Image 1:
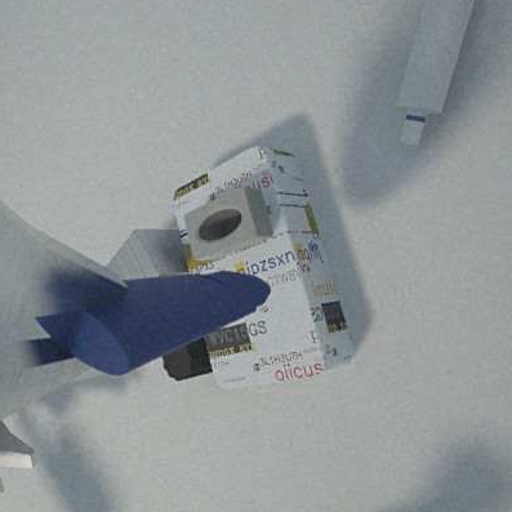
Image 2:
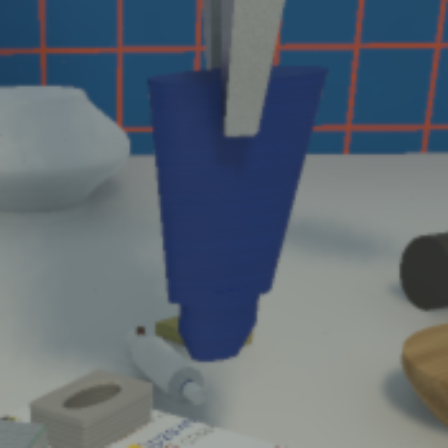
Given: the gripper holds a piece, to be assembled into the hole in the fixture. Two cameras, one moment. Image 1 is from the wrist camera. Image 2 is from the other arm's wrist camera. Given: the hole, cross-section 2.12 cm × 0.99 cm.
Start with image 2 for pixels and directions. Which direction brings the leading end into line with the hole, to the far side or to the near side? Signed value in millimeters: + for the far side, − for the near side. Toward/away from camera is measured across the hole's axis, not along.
0.6
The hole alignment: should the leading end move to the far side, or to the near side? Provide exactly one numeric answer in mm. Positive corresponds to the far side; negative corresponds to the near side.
0.6
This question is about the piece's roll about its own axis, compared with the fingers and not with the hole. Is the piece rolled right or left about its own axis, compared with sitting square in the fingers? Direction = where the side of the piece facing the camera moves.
right
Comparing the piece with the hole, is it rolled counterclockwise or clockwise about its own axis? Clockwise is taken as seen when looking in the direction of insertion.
clockwise
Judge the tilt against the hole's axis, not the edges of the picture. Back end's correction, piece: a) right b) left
b
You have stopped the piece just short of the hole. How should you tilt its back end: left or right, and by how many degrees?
Left, 2°
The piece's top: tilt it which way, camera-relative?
Away from the camera.
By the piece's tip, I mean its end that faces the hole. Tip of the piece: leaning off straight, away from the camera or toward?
Away
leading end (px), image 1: (254, 284)
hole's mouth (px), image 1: (217, 225)
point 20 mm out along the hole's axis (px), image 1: (179, 223)
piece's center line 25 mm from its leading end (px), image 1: (199, 297)
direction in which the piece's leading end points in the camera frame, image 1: [0.75, -0.09, 0.65]
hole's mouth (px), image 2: (92, 393)
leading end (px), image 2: (214, 355)
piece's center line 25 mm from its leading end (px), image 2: (223, 261)
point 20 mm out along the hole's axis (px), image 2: (91, 319)
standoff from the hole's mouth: 11.0 mm
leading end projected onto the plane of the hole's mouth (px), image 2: (212, 396)
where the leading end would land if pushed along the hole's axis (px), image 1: (274, 282)
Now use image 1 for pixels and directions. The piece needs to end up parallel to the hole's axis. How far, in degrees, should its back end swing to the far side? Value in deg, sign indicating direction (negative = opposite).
-2
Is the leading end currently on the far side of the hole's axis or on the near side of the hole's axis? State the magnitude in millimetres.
23.2 mm to the near side
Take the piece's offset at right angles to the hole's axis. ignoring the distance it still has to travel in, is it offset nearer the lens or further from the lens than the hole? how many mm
nearer the lens, 23.2 mm
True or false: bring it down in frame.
False
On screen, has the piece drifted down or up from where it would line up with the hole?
Down
